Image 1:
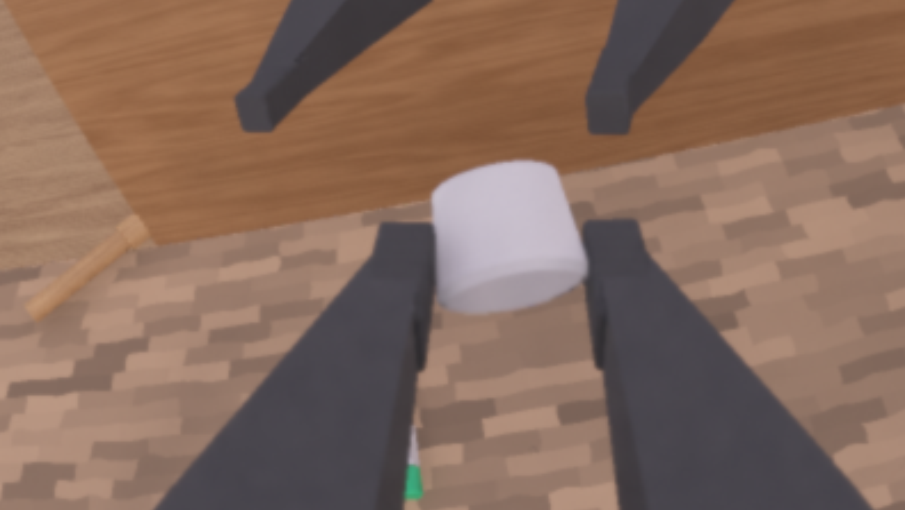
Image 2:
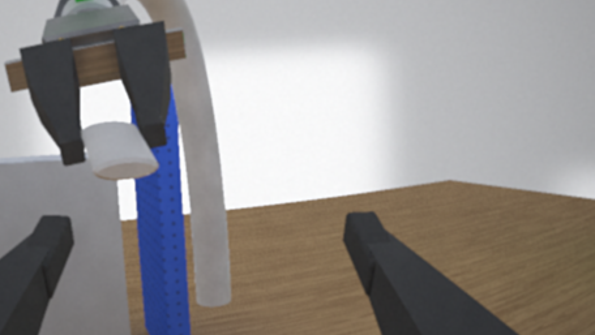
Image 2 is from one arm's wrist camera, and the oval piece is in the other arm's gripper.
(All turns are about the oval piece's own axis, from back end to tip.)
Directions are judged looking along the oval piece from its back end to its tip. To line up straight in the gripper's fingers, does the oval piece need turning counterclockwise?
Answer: no
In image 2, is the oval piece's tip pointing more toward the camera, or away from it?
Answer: toward
